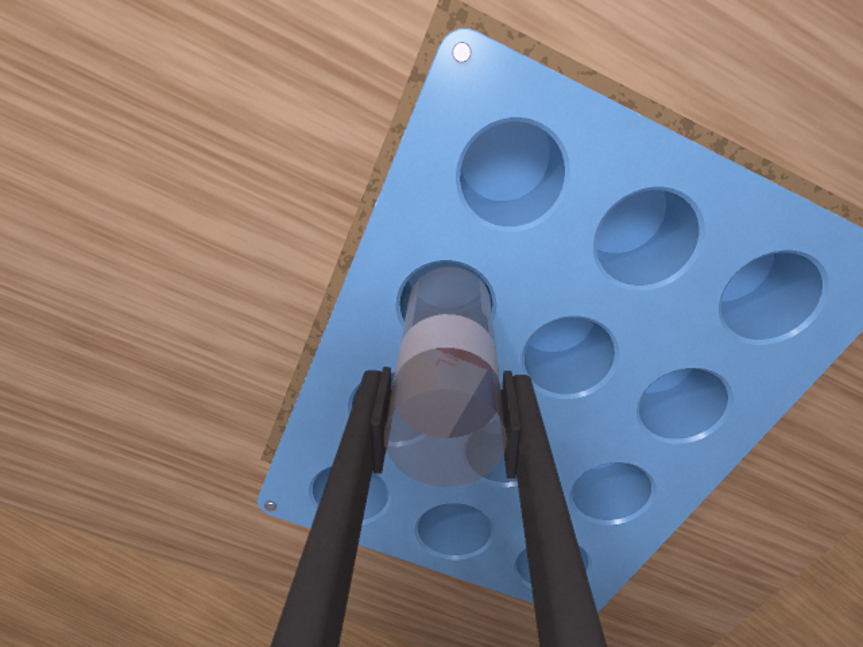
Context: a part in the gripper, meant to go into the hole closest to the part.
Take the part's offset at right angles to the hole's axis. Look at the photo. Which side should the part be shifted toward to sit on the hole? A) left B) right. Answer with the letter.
A
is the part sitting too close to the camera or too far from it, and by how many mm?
too close to the camera, 1.4 mm
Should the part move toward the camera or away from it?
away
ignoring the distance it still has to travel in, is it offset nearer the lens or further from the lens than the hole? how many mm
nearer the lens, 1.4 mm
